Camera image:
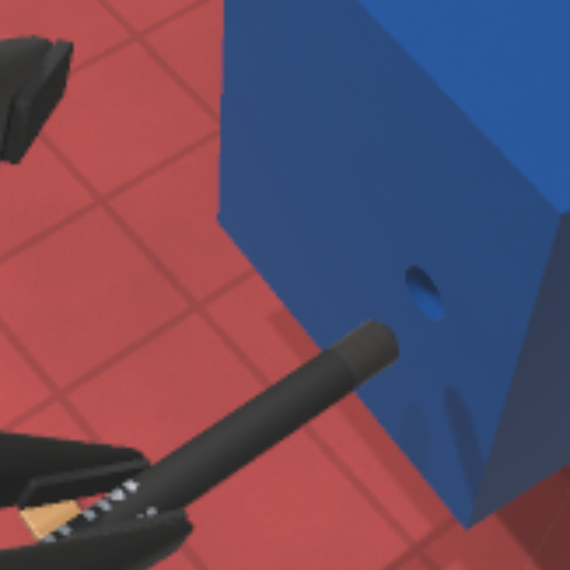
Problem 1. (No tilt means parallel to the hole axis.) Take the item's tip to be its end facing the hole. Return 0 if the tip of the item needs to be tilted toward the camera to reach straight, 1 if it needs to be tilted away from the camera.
0

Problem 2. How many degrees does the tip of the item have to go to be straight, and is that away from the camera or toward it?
5°, toward the camera

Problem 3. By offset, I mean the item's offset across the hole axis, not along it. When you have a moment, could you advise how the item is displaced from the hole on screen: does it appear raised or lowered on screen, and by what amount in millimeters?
Lowered, 2.9 mm

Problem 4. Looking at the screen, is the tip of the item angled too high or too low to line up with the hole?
Too high
